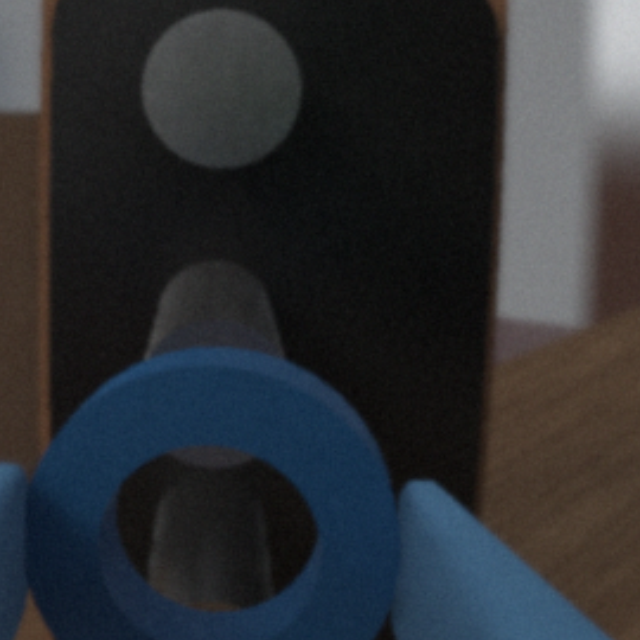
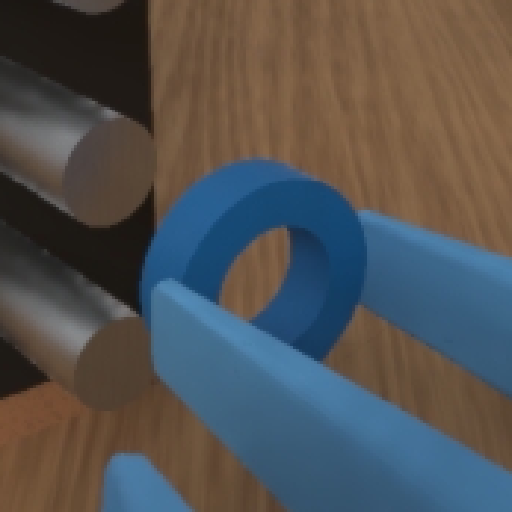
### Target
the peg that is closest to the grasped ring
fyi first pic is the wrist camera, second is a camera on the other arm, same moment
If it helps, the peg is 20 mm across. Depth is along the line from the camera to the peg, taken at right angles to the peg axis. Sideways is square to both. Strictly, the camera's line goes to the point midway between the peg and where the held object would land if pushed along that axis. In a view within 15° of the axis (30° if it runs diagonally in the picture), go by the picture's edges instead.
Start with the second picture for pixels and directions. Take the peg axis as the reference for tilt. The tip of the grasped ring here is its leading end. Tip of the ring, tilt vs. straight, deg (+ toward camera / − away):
-5°
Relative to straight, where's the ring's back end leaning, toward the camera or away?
It's leaning toward the camera.
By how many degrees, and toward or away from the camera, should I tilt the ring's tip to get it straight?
5 degrees, toward the camera.
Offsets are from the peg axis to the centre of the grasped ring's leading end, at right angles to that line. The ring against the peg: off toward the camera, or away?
away
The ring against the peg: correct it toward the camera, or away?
toward the camera
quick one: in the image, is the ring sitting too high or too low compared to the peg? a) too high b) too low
b
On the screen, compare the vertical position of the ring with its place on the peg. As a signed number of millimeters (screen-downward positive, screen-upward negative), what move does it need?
-3.0 mm
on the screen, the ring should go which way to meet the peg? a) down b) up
b
